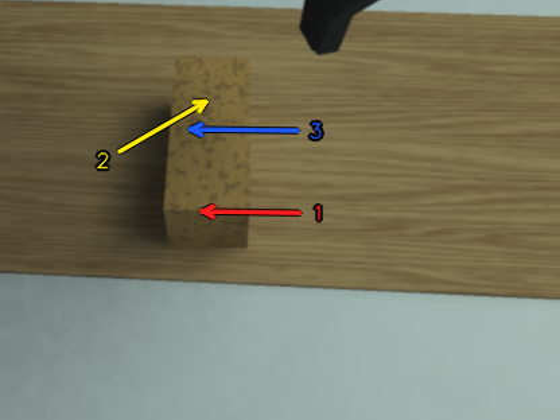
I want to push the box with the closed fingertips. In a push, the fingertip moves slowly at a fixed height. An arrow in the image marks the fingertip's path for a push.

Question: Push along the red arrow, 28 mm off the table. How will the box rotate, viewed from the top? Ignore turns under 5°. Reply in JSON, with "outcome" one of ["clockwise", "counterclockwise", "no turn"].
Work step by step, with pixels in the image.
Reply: The push goes from [299, 212] to [202, 211].
In the image, it goes mostly left.
The center of mass is at [210, 150]. Projected to the push's height, it's at [210, 143].
The push's line passes below the center of mass.
Pushing left, below the center of mass, turns it clockwise.
Answer: {"outcome": "clockwise"}
